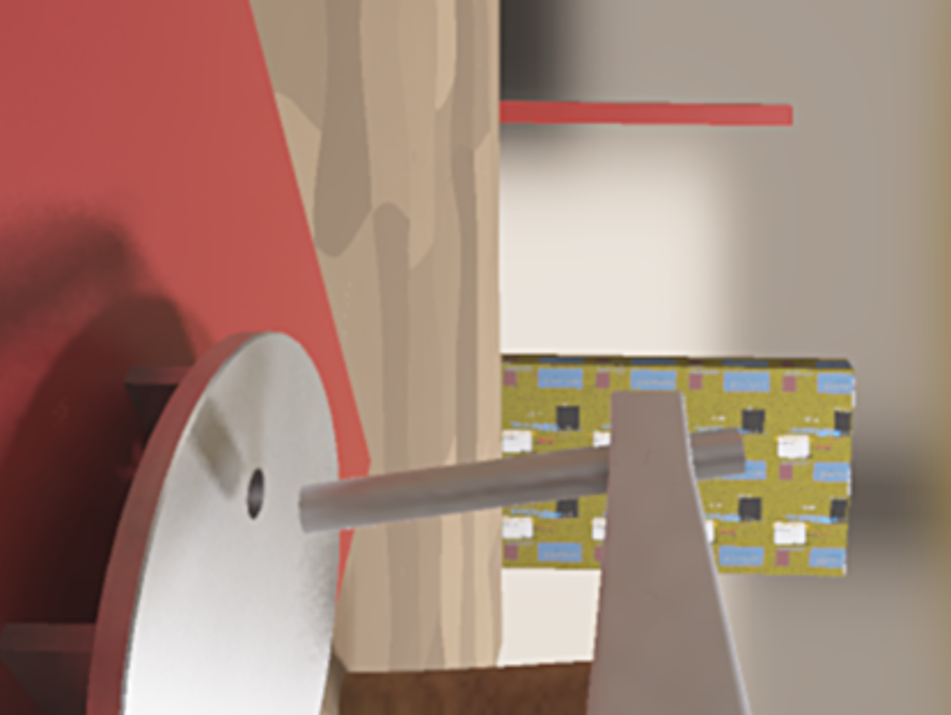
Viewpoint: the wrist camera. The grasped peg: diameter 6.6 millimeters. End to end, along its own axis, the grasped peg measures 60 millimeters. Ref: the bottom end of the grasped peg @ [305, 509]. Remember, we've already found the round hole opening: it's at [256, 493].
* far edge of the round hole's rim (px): [264, 493]
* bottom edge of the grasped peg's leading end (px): [306, 534]
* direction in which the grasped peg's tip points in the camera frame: [-0.99, 0.12, -0.06]
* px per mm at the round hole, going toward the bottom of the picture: 7.7
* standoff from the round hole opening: 7 mm
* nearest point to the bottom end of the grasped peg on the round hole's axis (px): [304, 494]
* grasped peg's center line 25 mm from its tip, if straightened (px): [489, 513]
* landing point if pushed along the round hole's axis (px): [257, 508]
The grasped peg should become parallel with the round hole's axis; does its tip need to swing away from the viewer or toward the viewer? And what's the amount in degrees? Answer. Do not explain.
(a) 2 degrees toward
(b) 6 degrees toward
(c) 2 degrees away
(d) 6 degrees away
c
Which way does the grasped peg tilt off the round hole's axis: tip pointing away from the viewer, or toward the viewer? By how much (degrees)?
2 degrees toward
